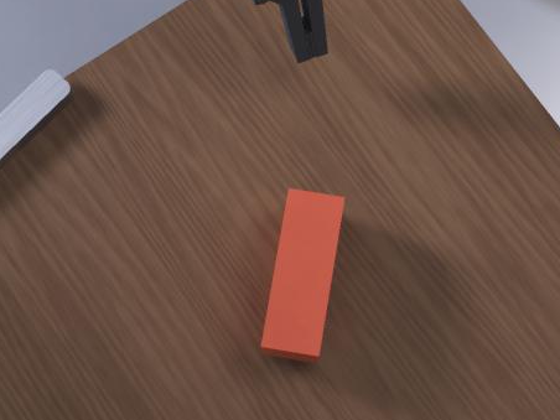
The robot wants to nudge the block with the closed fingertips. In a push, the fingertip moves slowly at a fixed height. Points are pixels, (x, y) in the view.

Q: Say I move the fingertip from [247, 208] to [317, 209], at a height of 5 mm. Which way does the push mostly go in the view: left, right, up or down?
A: right

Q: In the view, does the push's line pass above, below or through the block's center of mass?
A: Above it

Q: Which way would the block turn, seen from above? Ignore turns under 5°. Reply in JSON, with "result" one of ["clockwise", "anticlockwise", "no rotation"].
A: {"result": "clockwise"}
